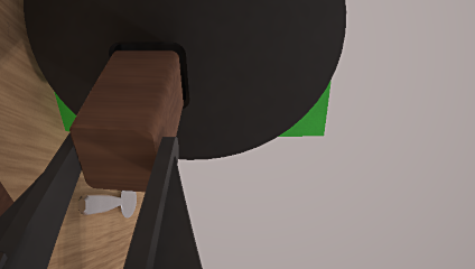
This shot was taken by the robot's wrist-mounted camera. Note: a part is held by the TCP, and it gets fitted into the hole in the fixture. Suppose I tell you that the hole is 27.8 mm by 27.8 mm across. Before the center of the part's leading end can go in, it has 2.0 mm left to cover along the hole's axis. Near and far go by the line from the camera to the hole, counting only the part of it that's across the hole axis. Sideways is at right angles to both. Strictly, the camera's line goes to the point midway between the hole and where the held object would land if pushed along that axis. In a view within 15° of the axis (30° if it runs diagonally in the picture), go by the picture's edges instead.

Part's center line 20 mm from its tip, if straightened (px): [137, 109]
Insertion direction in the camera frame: [0.00, -0.45, 0.89]
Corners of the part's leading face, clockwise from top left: [113, 51], [177, 51], [182, 106], [123, 105]
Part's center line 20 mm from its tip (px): [137, 109]
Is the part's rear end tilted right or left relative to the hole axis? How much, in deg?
0.0°
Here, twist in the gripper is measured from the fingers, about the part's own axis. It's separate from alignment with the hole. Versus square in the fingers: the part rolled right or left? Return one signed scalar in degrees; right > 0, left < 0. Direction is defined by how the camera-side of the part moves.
0.0
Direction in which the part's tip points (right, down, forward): [0.00, -0.45, 0.89]
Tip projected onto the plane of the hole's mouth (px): [149, 77]
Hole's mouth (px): [149, 77]
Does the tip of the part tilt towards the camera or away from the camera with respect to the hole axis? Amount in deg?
0.0°
